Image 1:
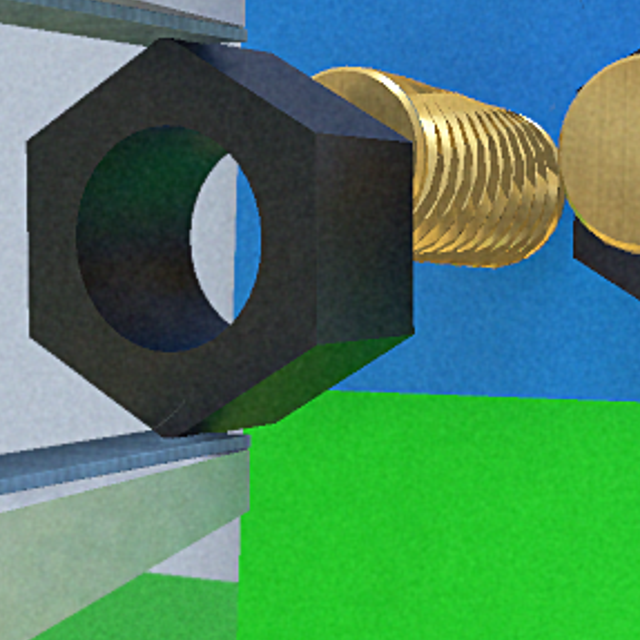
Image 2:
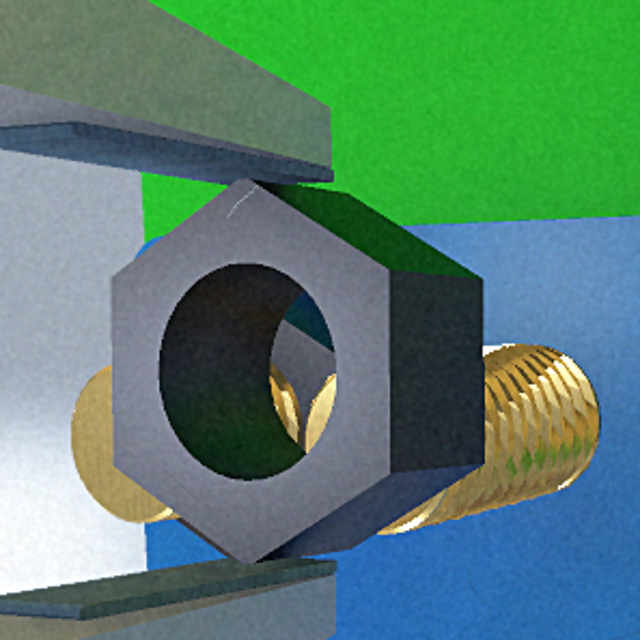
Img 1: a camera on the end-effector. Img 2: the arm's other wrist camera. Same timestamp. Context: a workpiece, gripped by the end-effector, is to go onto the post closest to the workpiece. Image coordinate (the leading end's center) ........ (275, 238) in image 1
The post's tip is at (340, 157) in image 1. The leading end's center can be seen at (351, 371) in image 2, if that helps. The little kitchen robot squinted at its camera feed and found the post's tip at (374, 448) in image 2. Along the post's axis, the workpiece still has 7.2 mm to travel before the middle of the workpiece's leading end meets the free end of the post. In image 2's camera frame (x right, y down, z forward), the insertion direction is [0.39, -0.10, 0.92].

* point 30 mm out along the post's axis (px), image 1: (154, 120)
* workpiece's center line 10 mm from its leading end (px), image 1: (213, 239)
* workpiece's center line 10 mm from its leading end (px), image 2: (291, 371)
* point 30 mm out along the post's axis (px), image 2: (184, 484)
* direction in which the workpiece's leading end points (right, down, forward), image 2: [0.38, -0.03, 0.92]
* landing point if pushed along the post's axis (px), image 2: (391, 367)
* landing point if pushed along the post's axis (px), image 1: (315, 243)
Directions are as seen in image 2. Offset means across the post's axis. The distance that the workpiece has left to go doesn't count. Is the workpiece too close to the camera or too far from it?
Too close
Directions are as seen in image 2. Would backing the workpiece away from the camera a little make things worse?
No
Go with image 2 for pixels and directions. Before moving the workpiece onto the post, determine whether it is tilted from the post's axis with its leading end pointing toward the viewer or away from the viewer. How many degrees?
1 degree away
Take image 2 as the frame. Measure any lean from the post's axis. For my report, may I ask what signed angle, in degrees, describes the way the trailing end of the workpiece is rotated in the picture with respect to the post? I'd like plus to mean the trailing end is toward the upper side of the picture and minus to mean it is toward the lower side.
+4°
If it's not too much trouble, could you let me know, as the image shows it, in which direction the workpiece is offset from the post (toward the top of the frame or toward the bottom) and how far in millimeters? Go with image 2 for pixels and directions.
Toward the top of the frame, 8 mm
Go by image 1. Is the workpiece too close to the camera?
No.
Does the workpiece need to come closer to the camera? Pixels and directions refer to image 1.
Yes.
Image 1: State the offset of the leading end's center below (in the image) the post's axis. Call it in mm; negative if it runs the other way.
9
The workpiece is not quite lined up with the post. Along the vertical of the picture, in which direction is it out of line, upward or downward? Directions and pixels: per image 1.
Downward
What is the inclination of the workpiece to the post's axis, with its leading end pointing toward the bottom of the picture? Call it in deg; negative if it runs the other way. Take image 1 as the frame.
-4
